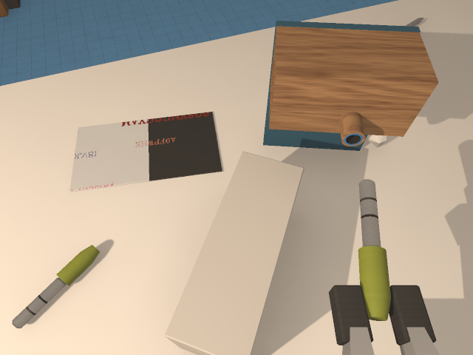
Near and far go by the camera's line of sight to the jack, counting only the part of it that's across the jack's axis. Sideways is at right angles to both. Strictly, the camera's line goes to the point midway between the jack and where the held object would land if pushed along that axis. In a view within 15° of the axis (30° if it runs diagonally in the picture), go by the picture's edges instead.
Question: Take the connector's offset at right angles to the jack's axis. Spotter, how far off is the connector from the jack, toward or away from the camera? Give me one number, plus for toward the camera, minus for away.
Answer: +5.8 mm
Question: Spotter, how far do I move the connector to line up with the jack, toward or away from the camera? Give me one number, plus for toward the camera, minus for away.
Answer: -5.8 mm
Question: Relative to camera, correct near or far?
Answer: Far
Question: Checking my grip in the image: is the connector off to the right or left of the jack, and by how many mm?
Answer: Right, 2.8 mm
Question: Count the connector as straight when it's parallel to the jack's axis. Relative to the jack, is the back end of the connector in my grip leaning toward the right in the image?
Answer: No
